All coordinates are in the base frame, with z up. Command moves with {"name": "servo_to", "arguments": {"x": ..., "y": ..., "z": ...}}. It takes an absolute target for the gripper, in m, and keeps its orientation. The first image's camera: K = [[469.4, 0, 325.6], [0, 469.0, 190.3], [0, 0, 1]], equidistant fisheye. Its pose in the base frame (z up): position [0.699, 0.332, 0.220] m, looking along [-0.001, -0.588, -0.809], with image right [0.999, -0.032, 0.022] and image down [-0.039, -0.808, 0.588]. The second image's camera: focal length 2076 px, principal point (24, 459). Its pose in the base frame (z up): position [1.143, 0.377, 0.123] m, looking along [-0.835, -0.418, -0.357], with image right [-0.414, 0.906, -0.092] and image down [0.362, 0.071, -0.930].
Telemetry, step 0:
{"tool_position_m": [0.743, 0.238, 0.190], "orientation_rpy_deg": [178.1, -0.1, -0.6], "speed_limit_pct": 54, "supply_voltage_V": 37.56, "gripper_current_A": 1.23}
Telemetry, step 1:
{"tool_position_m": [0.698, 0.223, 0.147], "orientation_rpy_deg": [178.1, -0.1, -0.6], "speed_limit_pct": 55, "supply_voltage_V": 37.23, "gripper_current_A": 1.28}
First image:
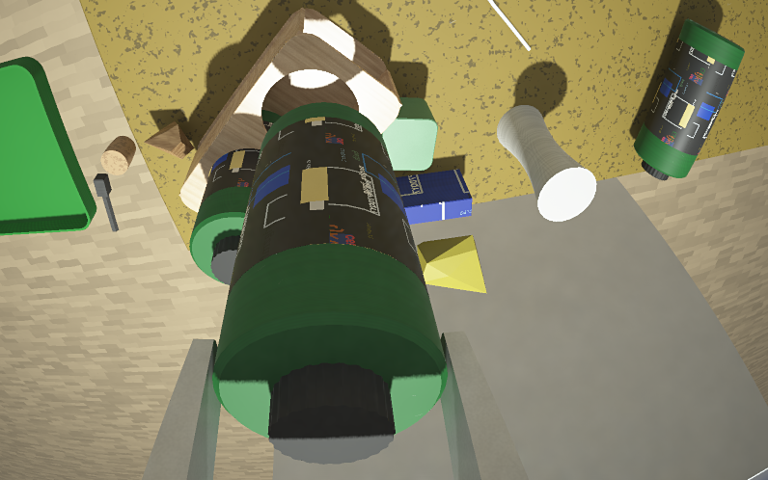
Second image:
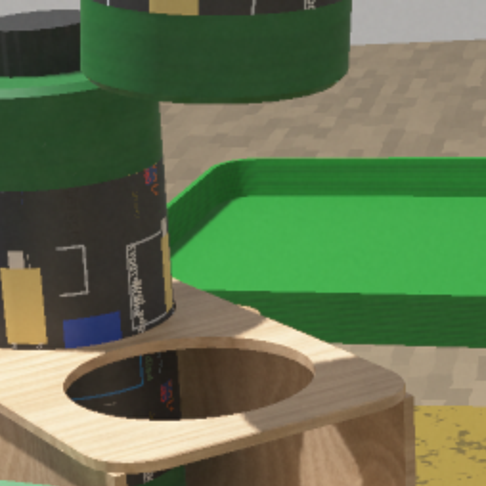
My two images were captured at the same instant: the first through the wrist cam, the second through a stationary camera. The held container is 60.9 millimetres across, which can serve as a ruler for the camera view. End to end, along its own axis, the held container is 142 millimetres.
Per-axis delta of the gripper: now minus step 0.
[-0.045, -0.015, -0.043]
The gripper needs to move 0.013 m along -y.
{"name": "servo_to", "arguments": {"x": 0.698, "y": 0.210, "z": 0.147}}
